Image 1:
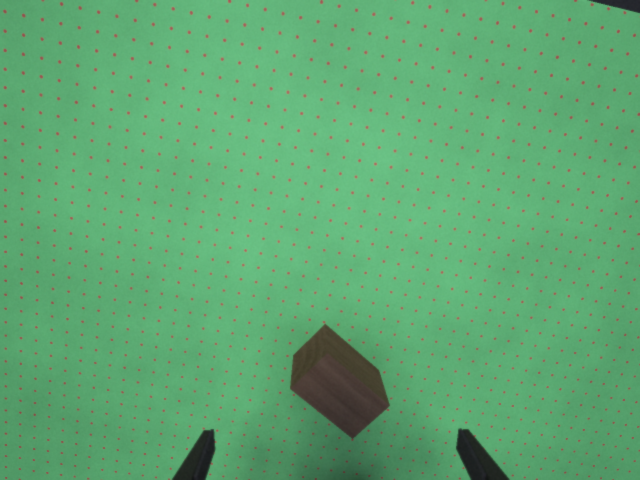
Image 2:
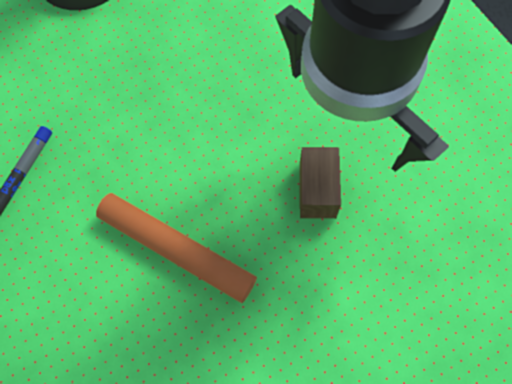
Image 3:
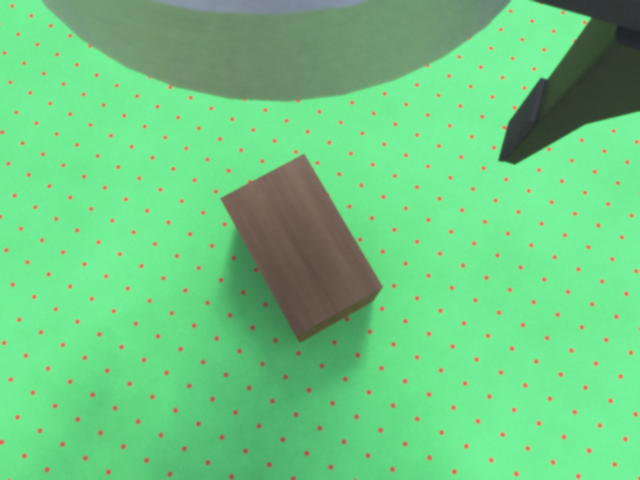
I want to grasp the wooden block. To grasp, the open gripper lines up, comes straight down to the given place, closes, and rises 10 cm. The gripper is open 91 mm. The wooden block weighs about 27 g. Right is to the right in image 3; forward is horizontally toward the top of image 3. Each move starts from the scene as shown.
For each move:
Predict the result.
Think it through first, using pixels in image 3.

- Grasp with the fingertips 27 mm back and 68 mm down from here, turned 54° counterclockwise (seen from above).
Open fingertips: [185, 346] and [421, 180]
Their height above the table: 19 mm
Way in: clear.
The fingers overlap it by 14 mm from their tips.
Width at the pads: 29 mm
Once gripped, the pads press on it about 5° from head-on.
Weight: about 27 g
Center of mass: [301, 253], 4 mm horizontally from the middle of where it's gripped
The pads can hold that.
Answer: It's held firmly, and lifts cleanly.

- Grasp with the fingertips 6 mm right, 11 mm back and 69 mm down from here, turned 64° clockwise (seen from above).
Open fingertips: [306, 84] and [345, 356]
Their height above the table: 18 mm
Way in: clear.
The fingers overlap it by 15 mm from their tips.
They meet a corner or a slope.
That's too steep for friction to hold.
Answer: It slips out as the fingers close.

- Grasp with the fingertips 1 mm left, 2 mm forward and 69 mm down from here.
Open fingertips: [171, 134] and [436, 216]
Their height above the table: 18 mm
Way in: clear.
The fingers overlap it by 15 mm from their tips.
They meet a corner or a slope.
That's too steep for friction to hold.
Answer: It slips out as the fingers close.

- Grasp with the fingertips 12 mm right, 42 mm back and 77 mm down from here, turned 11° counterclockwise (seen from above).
Open fingertips: [205, 295] and [485, 328]
Their height above the table: 10 mm
Way in: clear.
The fingers overlap it by 23 mm from their tips.
They meet a corner or a slope.
That's too steep for friction to hold.
Answer: It slips out as the fingers close.

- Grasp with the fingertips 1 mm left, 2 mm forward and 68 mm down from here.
Open fingertips: [173, 135] and [439, 217]
Their height above the table: 19 mm
Way in: clear.
The fingers overlap it by 14 mm from their tips.
They meet a corner or a slope.
That's too steep for friction to hold.
Answer: It slips out as the fingers close.
